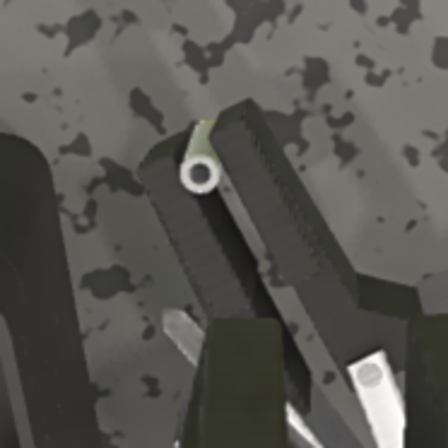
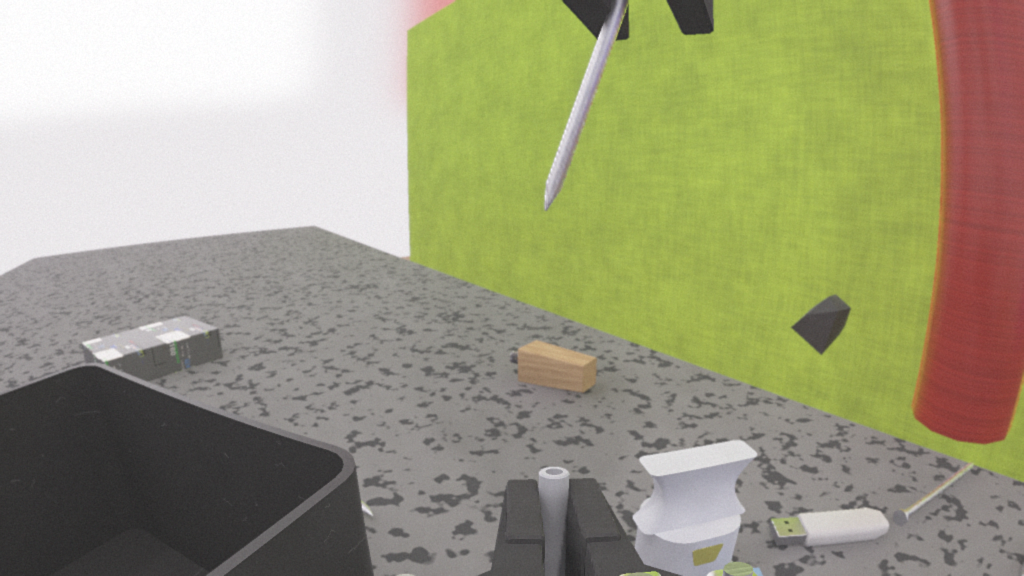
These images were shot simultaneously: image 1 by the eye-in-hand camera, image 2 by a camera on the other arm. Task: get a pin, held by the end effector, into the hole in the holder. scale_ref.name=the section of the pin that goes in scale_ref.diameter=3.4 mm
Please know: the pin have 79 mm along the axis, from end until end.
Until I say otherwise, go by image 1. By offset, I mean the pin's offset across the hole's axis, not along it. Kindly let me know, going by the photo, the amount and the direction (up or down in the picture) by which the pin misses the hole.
Down, 4 mm
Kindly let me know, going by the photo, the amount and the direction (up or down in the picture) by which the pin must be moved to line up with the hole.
Up, 4 mm
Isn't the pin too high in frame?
No
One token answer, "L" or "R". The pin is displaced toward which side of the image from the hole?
L
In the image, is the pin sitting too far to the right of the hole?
No
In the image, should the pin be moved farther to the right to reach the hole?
Yes
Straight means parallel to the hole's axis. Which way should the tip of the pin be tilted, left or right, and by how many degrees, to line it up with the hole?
Right, 21 degrees
